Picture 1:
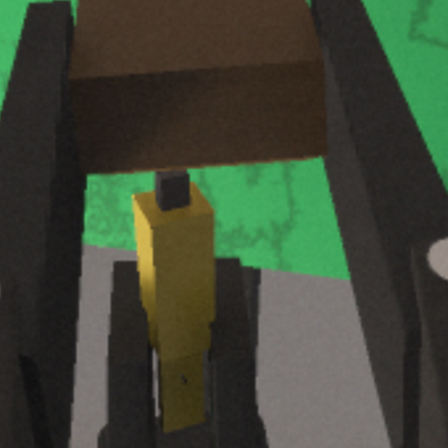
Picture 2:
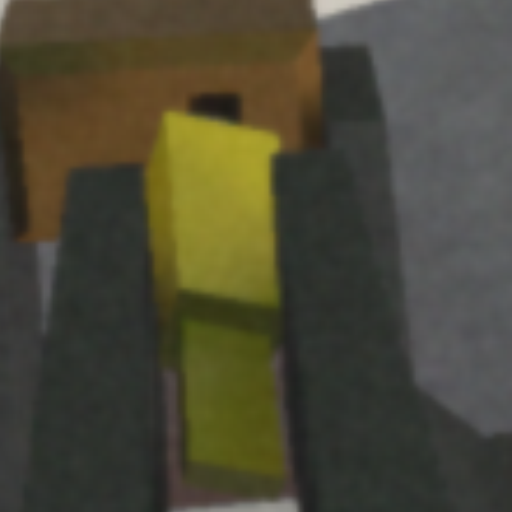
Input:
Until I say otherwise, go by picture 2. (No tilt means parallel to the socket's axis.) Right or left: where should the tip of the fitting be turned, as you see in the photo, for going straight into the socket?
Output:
right

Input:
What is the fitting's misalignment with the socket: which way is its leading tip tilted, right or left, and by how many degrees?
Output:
Left, 3 degrees

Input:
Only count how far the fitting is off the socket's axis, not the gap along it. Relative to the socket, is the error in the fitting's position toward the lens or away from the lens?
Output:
Toward the lens

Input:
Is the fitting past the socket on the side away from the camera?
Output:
No

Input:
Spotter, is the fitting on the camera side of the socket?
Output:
Yes

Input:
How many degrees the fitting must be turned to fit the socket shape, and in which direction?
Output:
19° counterclockwise

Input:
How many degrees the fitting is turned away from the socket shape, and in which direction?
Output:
19° clockwise

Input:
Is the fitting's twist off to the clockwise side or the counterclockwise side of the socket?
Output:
clockwise

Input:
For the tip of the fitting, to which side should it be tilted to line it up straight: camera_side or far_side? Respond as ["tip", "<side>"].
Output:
["tip", "far_side"]

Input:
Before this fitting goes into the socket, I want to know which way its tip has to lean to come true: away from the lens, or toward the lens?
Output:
Away from the lens

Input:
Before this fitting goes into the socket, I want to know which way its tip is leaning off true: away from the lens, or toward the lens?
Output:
Toward the lens

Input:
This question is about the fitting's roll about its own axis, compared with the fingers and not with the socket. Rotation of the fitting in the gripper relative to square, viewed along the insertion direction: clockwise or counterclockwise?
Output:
Clockwise

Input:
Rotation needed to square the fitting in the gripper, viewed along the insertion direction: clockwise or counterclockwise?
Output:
Counterclockwise

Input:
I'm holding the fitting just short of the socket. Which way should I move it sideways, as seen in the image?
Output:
Right.

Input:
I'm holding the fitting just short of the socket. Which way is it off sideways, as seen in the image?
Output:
Left.
